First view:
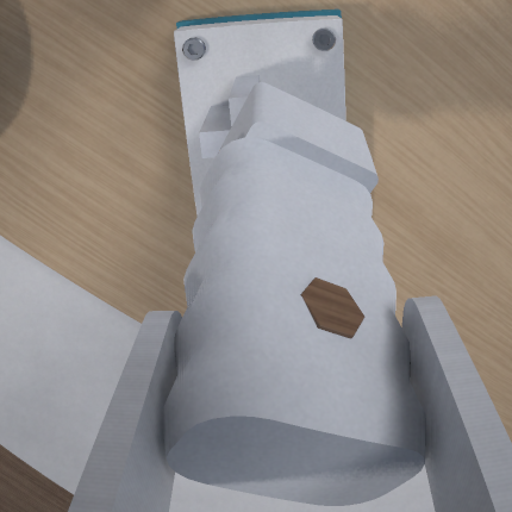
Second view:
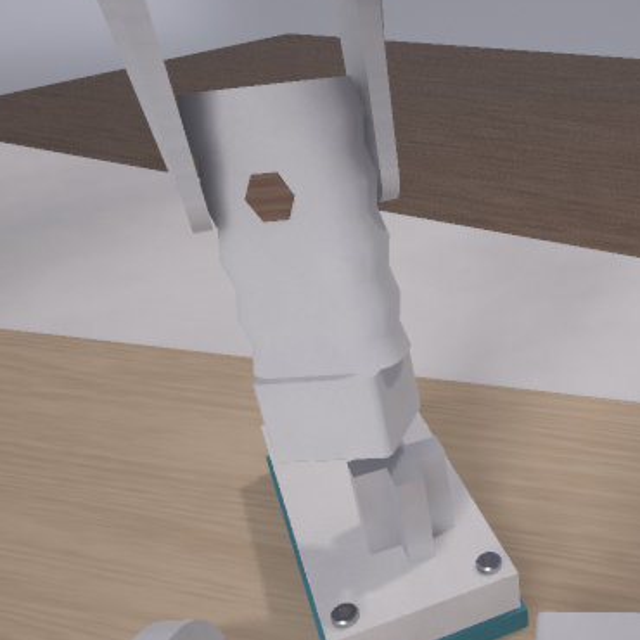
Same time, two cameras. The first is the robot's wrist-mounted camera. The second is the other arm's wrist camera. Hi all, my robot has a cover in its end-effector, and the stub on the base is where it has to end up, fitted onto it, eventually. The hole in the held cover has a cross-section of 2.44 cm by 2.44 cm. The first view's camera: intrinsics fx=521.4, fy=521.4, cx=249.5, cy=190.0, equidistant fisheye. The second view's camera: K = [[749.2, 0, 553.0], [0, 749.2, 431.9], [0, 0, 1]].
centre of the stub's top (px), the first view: [246, 142]
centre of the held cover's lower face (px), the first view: [284, 153]
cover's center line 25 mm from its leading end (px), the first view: [288, 221]
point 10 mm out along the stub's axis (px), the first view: [244, 156]
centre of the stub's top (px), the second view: [395, 456]
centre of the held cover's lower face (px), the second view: [352, 432]
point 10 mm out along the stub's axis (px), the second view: [389, 422]
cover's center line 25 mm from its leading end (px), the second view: [326, 330]
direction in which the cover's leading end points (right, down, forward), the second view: [0.10, 0.89, 0.45]
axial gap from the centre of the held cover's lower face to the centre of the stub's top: 1.04 cm
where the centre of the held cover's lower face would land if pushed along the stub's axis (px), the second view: [359, 467]
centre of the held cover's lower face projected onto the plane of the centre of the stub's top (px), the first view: [283, 139]

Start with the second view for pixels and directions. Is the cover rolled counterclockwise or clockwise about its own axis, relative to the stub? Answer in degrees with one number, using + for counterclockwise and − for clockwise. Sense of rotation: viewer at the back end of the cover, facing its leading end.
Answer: -31

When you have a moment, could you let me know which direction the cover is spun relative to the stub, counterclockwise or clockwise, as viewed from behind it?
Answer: Clockwise

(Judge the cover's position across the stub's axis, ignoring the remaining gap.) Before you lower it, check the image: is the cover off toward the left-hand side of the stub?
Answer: Yes

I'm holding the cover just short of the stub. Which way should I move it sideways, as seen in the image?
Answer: Right.

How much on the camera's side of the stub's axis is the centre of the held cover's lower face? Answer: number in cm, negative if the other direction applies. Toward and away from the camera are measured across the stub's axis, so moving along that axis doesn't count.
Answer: 0.16

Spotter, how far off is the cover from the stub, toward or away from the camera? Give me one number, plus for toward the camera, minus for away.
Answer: +1.6 mm

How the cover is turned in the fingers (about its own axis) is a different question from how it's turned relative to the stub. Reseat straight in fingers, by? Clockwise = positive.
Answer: -31°

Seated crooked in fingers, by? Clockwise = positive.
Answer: +31°

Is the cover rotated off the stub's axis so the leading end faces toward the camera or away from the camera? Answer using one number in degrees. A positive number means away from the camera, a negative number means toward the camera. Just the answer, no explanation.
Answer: -10

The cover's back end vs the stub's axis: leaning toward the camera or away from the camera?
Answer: away

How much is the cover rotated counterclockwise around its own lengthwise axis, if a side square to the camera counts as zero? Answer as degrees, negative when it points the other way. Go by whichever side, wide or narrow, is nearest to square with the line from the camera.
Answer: -25

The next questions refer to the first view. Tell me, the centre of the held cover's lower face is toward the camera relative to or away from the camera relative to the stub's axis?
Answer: toward

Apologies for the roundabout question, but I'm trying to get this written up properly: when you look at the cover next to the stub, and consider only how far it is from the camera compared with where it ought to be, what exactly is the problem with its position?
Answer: It's too close to the camera
